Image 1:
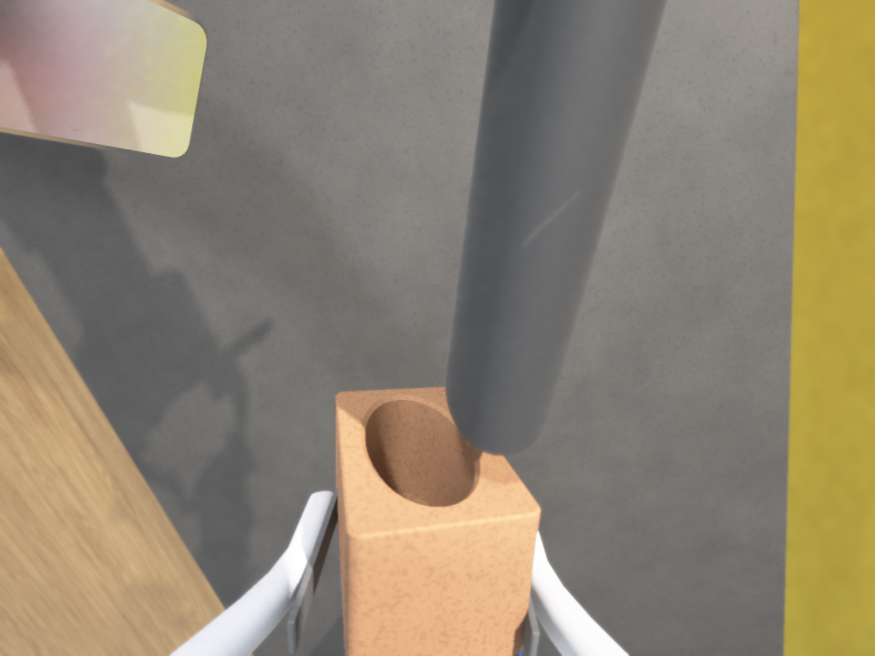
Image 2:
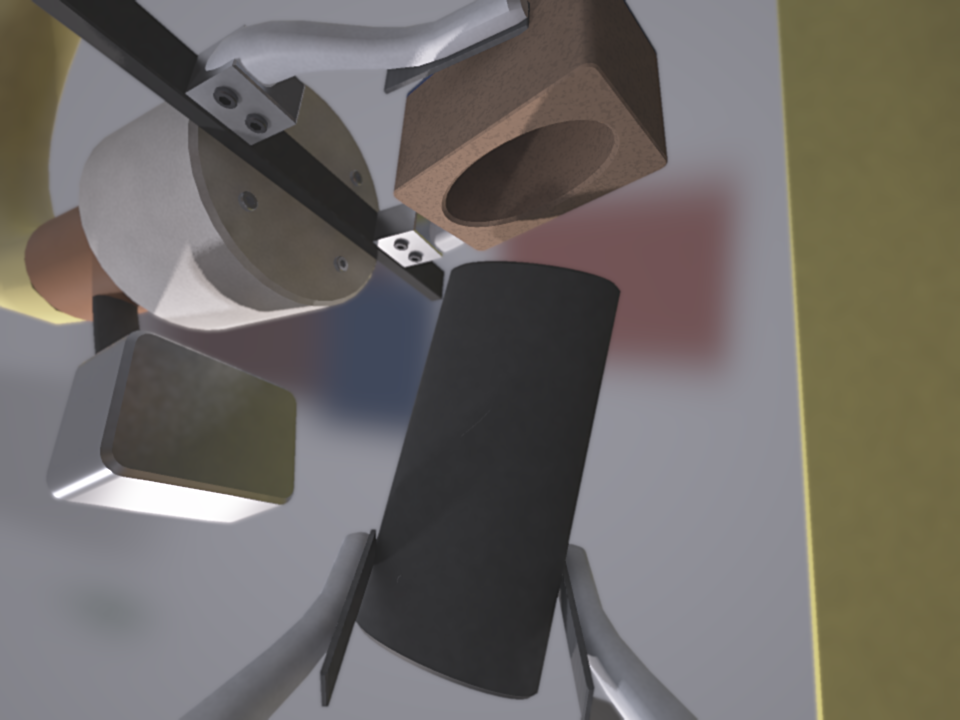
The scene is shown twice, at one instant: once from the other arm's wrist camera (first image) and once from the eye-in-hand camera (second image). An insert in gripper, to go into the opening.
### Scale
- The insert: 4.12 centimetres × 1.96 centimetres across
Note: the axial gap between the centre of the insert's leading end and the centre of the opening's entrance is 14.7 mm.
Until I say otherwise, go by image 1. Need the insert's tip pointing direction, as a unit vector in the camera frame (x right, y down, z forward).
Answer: [-0.10, 0.87, 0.49]
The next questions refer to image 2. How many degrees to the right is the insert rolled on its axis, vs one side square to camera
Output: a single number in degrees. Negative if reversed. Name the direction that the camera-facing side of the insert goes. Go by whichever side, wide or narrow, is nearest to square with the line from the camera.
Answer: -21
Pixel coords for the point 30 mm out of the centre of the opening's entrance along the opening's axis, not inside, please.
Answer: [518, 308]
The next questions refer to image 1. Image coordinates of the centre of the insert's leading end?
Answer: [498, 381]
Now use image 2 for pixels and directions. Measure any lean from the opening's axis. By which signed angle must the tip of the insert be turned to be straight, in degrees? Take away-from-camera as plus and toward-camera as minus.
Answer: +8°
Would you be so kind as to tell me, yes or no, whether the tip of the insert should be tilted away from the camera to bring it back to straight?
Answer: Yes
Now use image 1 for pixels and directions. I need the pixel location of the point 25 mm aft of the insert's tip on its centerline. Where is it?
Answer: [523, 254]
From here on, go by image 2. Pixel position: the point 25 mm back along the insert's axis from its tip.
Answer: [506, 381]
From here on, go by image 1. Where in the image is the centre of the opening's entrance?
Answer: [416, 438]
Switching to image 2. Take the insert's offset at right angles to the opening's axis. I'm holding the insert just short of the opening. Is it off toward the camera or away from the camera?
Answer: It's off away from the camera.
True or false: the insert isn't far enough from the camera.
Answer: False
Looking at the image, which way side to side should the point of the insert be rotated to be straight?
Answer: Left
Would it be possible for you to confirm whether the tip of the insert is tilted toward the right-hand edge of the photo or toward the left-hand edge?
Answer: It is tilted toward the right-hand edge.
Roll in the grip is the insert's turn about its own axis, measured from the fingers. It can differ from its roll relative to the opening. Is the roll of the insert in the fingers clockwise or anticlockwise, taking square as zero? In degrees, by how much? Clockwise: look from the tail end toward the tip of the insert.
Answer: Anticlockwise, 23 degrees
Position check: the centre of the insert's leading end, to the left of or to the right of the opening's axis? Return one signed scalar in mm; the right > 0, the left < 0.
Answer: 2.6
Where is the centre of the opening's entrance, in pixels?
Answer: [521, 181]
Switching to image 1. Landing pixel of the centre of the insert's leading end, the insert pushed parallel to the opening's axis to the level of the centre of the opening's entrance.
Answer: [491, 451]
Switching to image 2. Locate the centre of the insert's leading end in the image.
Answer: [531, 277]
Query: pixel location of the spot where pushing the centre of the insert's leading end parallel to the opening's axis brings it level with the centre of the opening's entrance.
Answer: [532, 224]
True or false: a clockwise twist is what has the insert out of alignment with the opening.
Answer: True
